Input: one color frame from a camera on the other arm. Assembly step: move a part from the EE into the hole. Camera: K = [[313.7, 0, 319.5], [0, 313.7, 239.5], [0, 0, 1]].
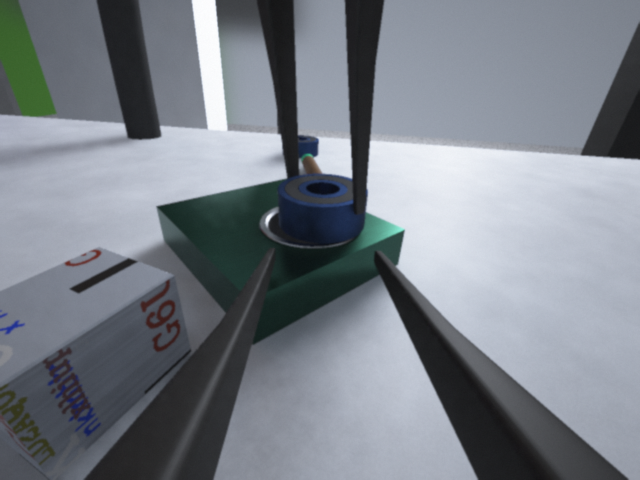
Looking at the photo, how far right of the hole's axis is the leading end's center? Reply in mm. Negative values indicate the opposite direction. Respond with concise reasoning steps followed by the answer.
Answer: Leading end at [321, 221], hole at [310, 221]
Gap along the axis ≈ 1.1 mm
Pushed straight in, it lands at [321, 223]
Its miss has a component of 10.7 px right
Scale that way ≈ 1.93 px/mm
Offset = 10.7 / 1.93 = 5.5 mm
=> +5.5

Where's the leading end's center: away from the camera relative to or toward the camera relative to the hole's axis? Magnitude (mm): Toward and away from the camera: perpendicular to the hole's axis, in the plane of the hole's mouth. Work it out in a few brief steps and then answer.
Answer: Leading end at [321, 221], hole at [310, 221]
Gap along the axis ≈ 1.1 mm
Pushed straight in, it lands at [321, 223]
Its miss has a component of 1.3 px toward the camera
Scale that way ≈ 0.84 px/mm
Offset = 1.3 / 0.84 = 1.5 mm
=> toward, 1.5 mm

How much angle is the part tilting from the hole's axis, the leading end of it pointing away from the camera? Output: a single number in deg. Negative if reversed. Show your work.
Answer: If it were straight, the part would be seen about 64° from end-on
It's seen about 63° from end-on
Its back end leans 64 - 63 = 1° toward the camera, so its leading end points away from the camera
=> +1

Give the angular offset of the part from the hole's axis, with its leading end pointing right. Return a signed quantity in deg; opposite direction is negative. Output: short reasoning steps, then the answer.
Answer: Leading end at [321, 221]
10 mm back along its center line: [322, 203]
If it were straight, that would be at [322, 203]
The difference has a component of 0.3 px left
At about 2.0 px/mm, that's 0.3 / 2.0 = 0.2 mm
Its back end leans asin(0.2 / 10) = 1° that way, so its leading end points right
=> +1
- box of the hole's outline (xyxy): [267, 204, 353, 242]
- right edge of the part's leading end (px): [364, 222]
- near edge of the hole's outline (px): [309, 242]
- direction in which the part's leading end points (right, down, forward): [-0.03, 0.86, 0.51]
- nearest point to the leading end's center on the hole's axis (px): [311, 219]
